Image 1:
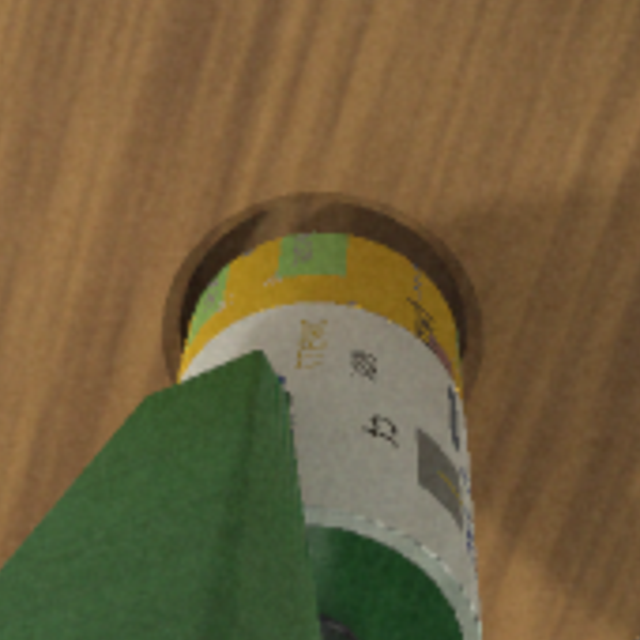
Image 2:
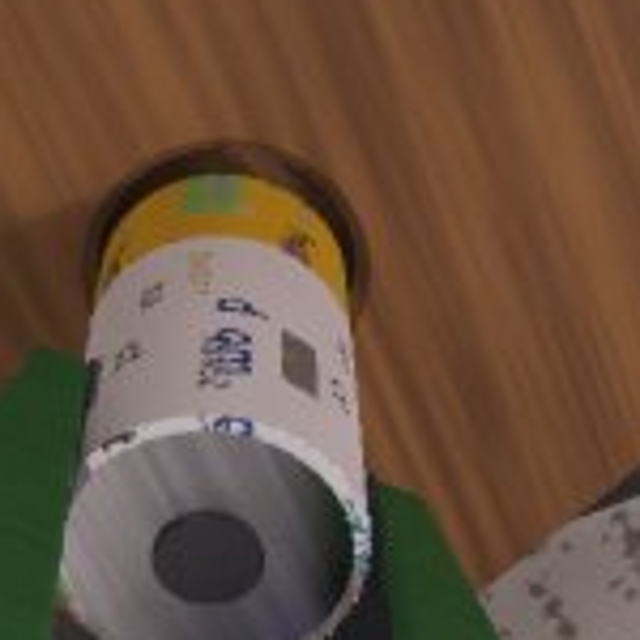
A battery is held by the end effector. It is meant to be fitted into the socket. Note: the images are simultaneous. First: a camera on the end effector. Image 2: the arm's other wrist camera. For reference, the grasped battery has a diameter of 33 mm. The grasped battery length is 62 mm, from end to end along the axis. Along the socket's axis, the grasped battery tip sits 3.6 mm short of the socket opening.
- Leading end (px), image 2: [223, 286]

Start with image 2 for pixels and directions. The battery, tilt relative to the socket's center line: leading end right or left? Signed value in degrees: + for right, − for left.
0

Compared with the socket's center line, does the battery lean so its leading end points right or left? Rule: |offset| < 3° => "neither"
neither
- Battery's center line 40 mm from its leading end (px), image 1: [310, 535]
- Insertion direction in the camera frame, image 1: [0.01, -0.37, 0.93]
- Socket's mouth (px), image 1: [322, 341]
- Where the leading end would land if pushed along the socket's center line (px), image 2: [223, 274]
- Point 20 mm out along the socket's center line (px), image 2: [222, 344]
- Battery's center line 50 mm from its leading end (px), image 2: [211, 494]
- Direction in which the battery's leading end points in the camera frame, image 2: [0.00, -0.36, 0.93]
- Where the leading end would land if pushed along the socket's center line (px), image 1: [324, 342]
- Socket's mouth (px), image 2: [225, 274]
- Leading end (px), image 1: [323, 356]

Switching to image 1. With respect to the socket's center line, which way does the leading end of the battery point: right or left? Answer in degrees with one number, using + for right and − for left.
0

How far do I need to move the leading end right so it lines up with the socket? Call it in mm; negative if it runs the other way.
-0.2
